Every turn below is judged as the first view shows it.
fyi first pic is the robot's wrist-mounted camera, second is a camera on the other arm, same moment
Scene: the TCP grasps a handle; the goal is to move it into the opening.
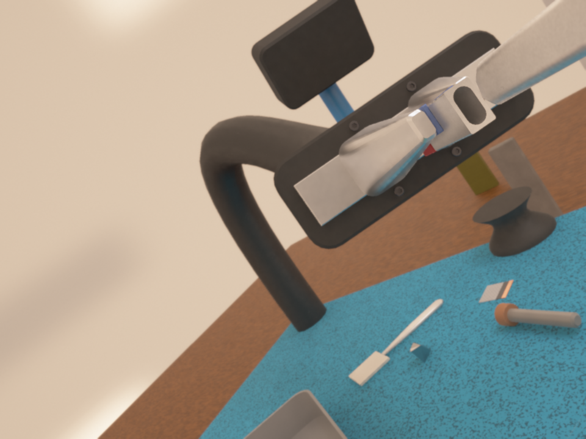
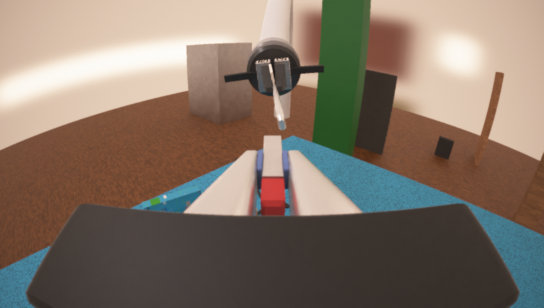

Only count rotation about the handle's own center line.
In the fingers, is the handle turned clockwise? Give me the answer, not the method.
yes
